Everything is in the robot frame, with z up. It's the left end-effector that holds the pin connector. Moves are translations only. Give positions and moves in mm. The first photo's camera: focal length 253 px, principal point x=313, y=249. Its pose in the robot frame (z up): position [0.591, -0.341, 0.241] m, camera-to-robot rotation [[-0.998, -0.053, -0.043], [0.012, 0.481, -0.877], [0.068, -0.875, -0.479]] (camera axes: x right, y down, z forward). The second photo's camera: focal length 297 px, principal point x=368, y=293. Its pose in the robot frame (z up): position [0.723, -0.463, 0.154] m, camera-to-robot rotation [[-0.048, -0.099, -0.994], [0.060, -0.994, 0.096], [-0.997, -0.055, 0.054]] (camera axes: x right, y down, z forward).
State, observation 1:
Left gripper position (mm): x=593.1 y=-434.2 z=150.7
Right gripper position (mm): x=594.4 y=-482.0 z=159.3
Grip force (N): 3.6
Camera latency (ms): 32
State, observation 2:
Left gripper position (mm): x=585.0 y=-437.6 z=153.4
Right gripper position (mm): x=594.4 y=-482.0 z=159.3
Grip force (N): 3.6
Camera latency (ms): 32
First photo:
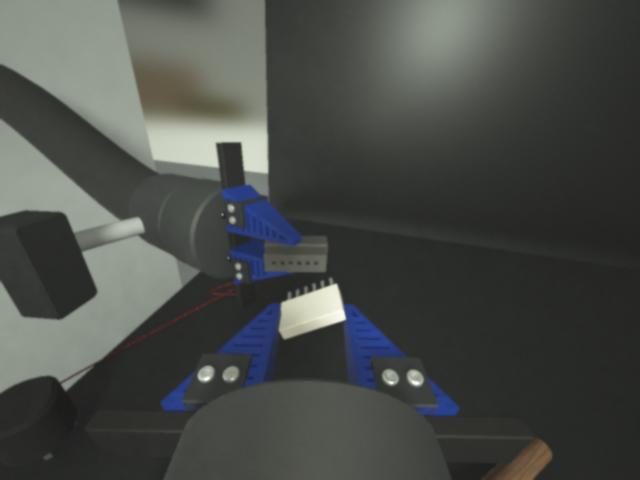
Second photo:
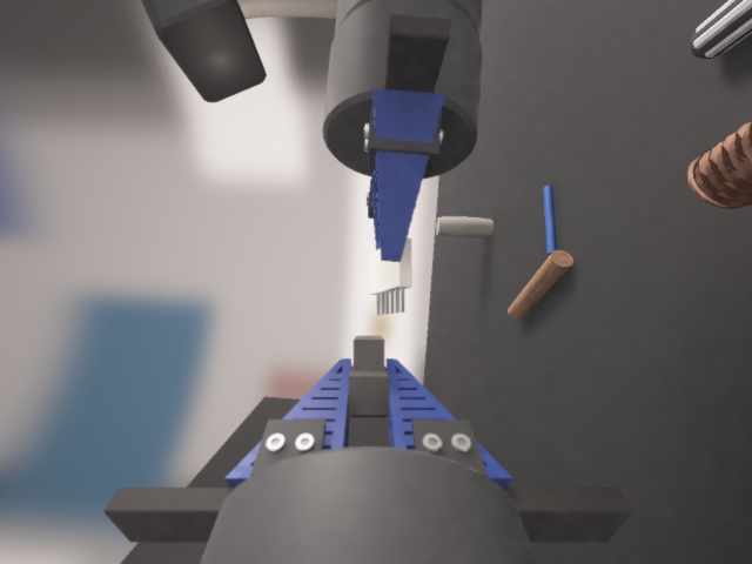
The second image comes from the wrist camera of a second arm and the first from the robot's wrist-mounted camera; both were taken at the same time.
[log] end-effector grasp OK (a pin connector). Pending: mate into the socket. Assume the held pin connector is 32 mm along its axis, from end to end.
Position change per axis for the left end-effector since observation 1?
x=-8.1 y=-3.4 z=2.7
